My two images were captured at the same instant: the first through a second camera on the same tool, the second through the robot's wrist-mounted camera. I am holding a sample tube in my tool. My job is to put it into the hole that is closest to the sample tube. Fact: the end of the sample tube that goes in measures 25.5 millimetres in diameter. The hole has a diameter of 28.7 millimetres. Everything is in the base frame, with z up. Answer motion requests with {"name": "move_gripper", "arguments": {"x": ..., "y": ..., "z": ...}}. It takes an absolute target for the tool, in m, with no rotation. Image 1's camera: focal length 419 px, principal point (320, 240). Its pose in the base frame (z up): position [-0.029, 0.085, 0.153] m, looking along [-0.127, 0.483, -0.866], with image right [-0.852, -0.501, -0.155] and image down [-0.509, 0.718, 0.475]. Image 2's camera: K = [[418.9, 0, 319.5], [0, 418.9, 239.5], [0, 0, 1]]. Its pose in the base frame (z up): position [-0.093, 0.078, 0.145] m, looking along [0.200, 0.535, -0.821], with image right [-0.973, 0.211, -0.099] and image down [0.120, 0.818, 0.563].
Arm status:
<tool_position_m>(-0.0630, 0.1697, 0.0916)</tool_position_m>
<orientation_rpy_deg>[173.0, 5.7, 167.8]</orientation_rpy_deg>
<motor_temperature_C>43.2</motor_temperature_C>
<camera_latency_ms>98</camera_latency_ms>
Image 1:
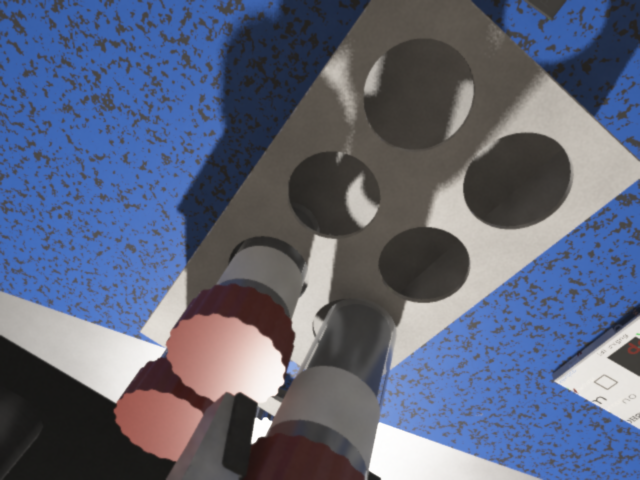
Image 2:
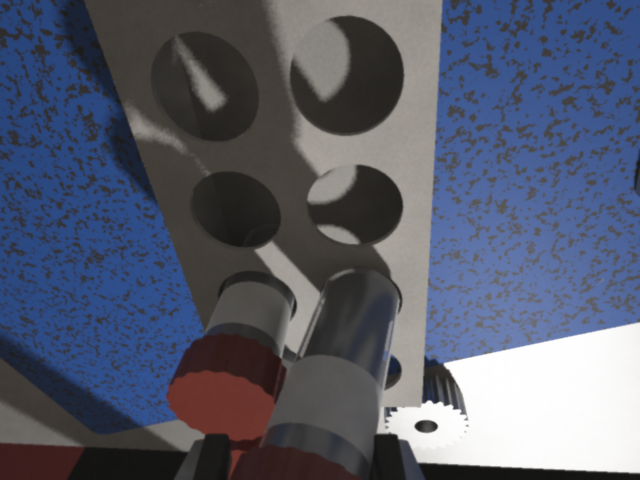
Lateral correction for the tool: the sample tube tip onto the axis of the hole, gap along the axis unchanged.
{"name": "move_gripper", "arguments": {"x": -0.0619, "y": 0.1743, "z": 0.0916}}
